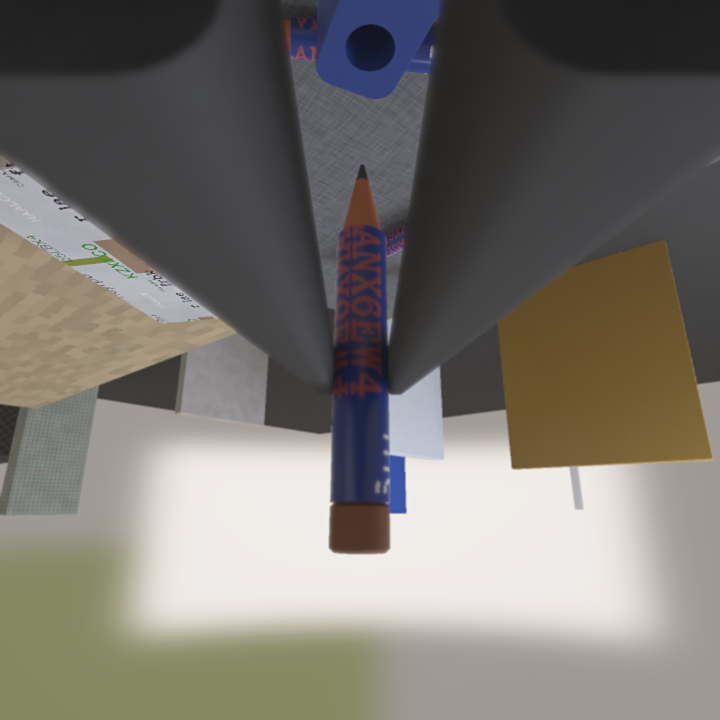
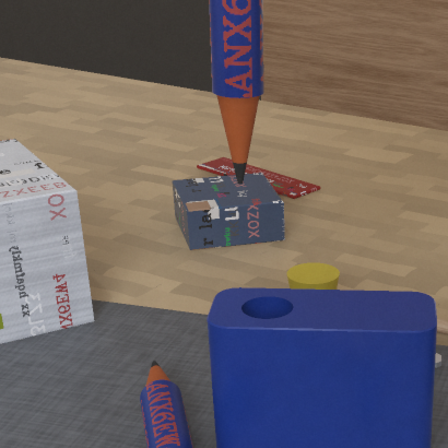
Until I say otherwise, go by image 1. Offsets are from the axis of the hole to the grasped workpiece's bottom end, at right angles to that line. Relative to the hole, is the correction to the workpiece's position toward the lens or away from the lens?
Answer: Toward the lens
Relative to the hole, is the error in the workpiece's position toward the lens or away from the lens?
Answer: Away from the lens
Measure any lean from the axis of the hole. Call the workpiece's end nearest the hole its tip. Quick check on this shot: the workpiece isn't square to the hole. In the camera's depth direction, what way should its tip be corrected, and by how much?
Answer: Toward the camera, 2°
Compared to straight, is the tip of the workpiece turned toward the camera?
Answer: No
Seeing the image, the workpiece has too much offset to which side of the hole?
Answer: The left
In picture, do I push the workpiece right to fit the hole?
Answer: Yes
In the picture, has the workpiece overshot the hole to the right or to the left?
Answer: It has overshot to the left.
